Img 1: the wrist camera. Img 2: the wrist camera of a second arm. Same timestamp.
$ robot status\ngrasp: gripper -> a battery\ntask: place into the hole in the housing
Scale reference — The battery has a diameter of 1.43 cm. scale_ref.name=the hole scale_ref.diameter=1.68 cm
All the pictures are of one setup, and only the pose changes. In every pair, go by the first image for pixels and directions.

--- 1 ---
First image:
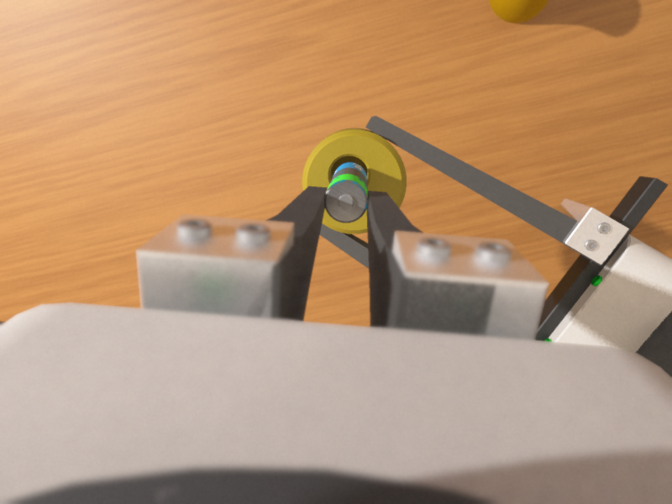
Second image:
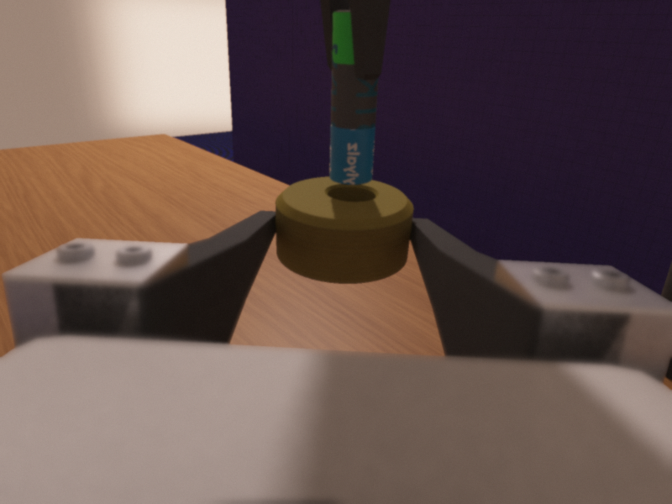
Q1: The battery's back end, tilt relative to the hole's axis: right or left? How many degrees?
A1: Left, 1.2°
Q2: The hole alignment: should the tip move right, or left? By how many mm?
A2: Left, 0.5 mm
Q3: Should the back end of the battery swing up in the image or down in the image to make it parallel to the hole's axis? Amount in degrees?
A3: Up, 0.2°
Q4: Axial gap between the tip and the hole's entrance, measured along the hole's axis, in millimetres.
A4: 4.9 mm

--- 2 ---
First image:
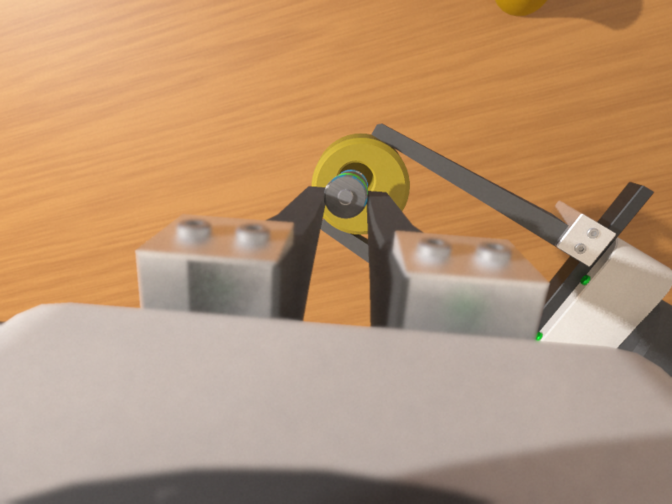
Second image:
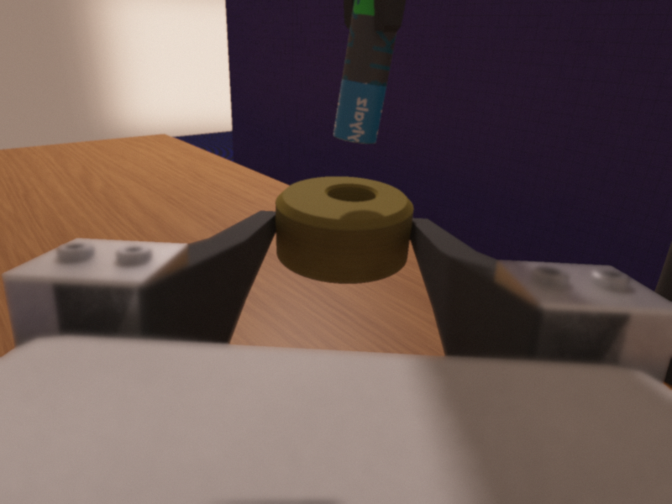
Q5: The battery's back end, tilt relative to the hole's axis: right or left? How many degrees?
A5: Left, 1.6°
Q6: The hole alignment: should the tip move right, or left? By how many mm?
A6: Right, 2.1 mm
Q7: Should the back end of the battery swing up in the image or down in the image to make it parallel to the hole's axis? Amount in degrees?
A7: Down, 8.5°
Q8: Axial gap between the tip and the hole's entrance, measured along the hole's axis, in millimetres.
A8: 17.4 mm

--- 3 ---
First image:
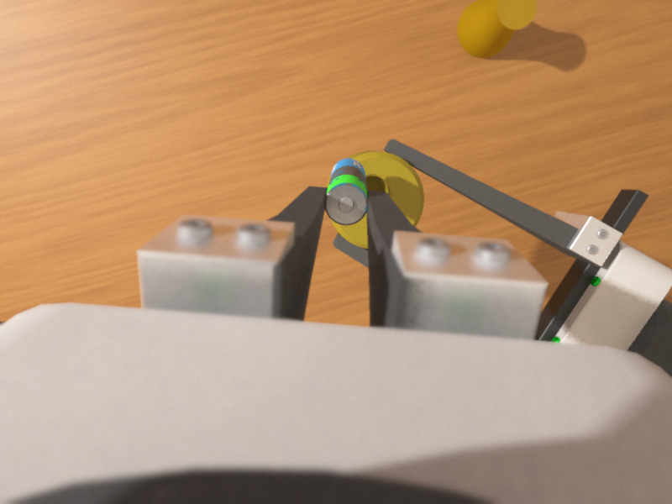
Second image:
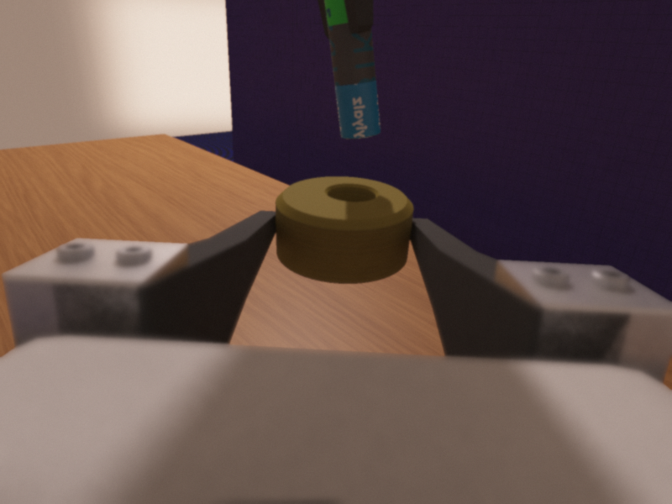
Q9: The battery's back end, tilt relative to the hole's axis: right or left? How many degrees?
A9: Left, 7.9°
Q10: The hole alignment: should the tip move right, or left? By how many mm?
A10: Right, 13.4 mm
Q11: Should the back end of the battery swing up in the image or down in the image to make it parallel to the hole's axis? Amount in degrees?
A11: Up, 6.7°
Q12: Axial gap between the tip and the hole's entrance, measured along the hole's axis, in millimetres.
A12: 15.8 mm
